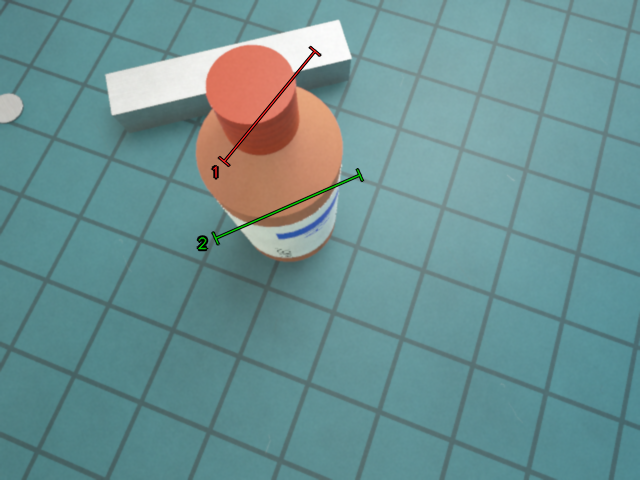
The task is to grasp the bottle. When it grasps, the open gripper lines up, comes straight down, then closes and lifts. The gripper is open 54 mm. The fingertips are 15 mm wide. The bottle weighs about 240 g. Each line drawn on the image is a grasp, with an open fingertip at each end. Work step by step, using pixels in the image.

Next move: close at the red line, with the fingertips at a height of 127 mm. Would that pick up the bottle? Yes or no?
Open fingertips: [224, 161] and [315, 51]
Way in: clear.
The fingers overlap it by 19 mm from their tips.
Width at the pads: 28 mm
Once gripped, the pads press on it head-on.
Weight: about 240 g
Center of mass: [280, 183], 2 mm horizontally from the middle of where it's gripped
The pads can hold that.
Answer: Yes
